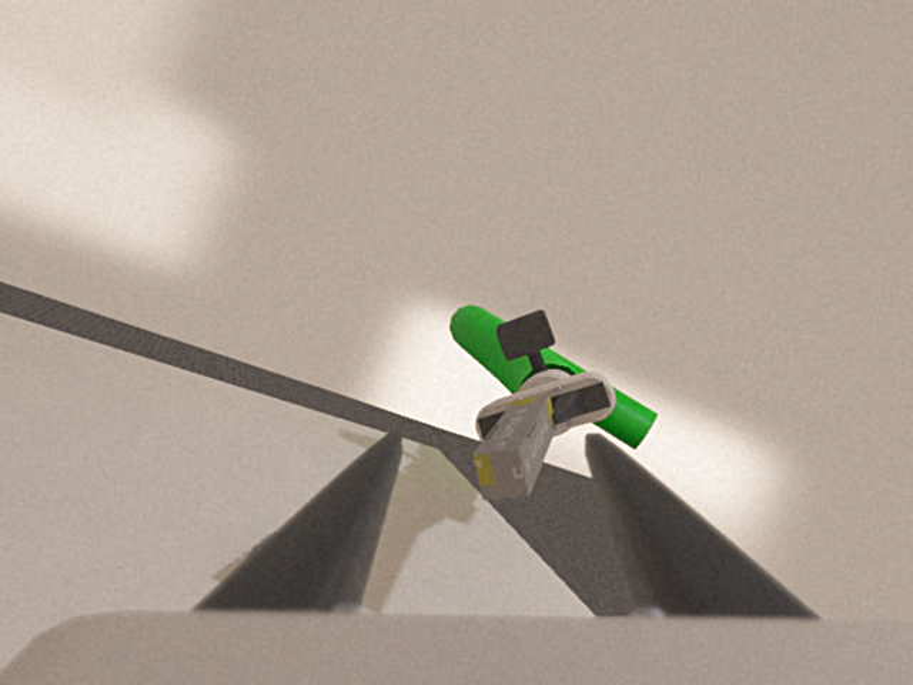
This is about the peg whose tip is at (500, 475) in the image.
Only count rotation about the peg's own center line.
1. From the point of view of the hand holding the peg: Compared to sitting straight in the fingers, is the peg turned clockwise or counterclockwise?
Counterclockwise

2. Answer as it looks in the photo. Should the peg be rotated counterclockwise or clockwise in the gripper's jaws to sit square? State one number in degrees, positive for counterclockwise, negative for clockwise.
7

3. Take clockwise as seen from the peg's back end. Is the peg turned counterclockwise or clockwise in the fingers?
Counterclockwise

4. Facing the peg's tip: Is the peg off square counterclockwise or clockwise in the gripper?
Clockwise
